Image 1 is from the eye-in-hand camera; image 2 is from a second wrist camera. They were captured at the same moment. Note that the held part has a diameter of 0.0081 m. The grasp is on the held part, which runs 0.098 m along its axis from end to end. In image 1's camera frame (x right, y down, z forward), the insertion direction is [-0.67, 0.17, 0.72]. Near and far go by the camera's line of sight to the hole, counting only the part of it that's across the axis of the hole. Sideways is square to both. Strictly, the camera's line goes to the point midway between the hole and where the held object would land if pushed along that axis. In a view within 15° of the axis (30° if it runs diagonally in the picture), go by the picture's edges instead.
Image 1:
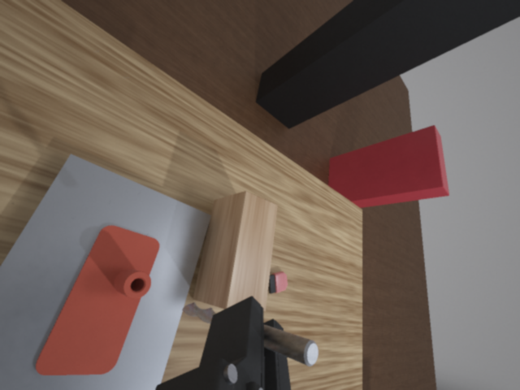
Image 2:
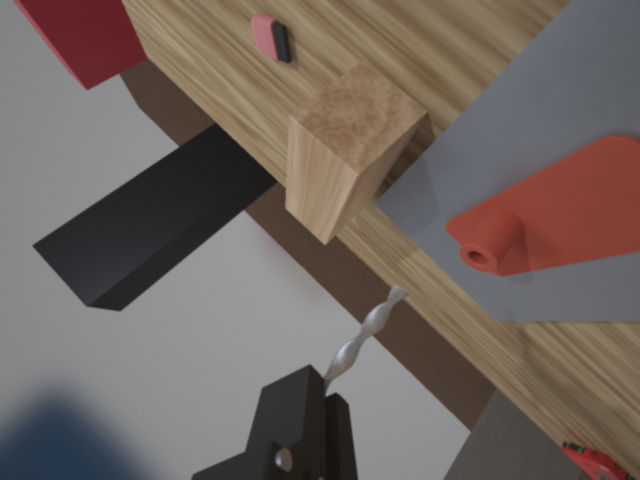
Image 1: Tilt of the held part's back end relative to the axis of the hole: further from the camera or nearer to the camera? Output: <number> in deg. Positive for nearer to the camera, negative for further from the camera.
0.0

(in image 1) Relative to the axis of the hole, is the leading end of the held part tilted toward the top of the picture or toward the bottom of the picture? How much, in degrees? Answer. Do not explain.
0.0°

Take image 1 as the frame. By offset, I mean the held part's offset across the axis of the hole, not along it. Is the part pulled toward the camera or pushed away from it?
pushed

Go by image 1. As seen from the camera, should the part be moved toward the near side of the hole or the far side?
near

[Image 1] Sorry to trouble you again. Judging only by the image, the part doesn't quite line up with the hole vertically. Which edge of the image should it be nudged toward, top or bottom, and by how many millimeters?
Top, 2.7 mm

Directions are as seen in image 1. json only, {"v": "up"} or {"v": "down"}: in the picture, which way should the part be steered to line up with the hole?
{"v": "up"}
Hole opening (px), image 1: (137, 284)
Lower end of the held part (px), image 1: (187, 307)
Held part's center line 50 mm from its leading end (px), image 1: (233, 324)
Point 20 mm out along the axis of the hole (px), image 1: (146, 287)
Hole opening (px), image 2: (477, 259)
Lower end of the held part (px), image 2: (401, 289)
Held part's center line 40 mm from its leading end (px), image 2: (343, 360)
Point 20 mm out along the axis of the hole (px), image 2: (456, 287)
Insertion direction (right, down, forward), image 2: [0.68, -0.66, 0.32]
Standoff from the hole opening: 43.8 mm
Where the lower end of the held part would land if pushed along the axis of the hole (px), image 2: (453, 226)
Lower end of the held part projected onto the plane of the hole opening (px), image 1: (162, 297)
